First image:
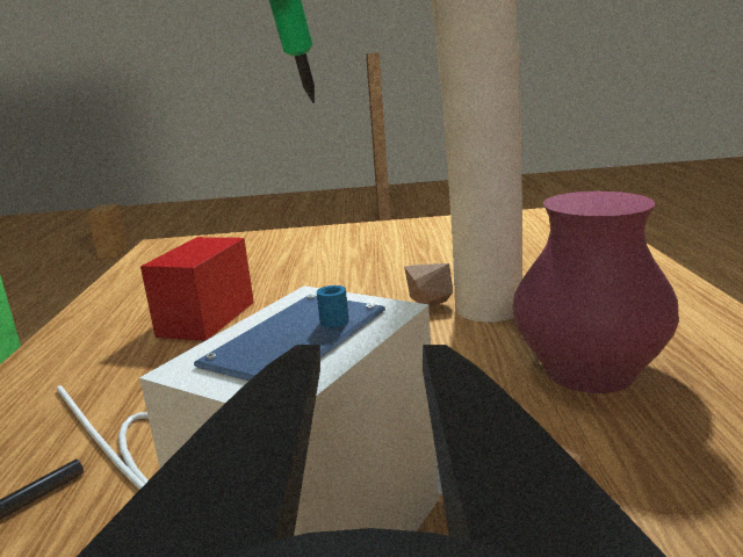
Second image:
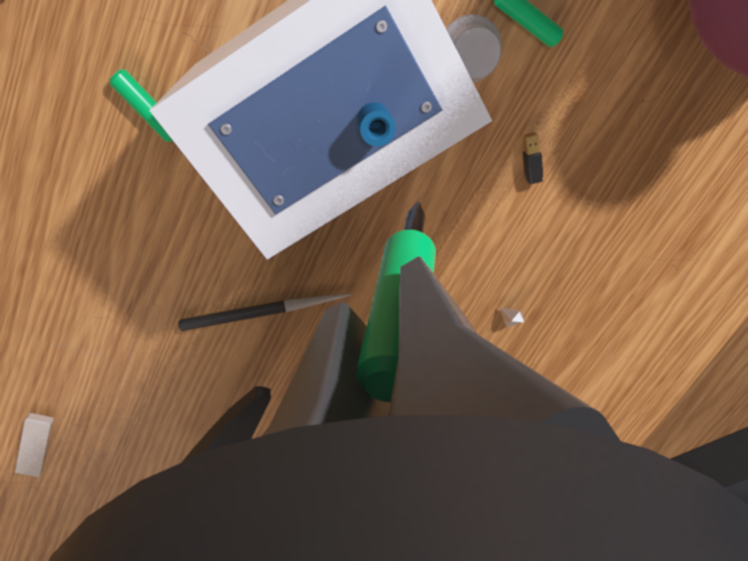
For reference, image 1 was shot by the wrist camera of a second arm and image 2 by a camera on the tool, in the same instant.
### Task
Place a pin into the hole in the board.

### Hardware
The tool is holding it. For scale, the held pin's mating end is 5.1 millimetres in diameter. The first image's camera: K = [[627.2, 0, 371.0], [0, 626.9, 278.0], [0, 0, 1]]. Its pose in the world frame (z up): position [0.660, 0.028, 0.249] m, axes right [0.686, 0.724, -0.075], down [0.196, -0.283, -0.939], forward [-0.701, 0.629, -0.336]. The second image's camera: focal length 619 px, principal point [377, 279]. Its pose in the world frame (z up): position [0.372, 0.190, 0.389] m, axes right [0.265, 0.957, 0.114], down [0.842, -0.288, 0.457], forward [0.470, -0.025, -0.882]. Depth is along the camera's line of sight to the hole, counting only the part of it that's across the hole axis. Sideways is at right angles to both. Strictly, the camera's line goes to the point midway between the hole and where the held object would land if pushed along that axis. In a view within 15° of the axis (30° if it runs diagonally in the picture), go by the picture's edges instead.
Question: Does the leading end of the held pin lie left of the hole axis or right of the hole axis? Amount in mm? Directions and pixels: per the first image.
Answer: 1 mm right
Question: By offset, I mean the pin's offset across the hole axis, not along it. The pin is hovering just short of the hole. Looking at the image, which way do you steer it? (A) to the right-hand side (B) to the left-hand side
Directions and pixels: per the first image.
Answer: B
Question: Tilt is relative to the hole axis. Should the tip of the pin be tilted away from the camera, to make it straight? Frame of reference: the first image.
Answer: No
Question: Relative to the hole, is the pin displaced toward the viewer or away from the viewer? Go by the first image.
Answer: Away from the viewer
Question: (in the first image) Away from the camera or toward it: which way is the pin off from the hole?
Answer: away
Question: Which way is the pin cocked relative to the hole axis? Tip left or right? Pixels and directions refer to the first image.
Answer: Right
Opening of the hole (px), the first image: [331, 290]
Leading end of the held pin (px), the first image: [313, 103]
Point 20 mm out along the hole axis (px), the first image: [327, 250]
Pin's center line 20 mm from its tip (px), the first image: [300, 56]
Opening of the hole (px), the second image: [378, 128]
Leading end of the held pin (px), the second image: [418, 202]
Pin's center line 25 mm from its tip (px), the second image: [409, 254]
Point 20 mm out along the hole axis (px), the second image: [384, 141]
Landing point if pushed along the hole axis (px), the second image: [380, 126]
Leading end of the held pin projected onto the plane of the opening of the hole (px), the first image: [332, 289]
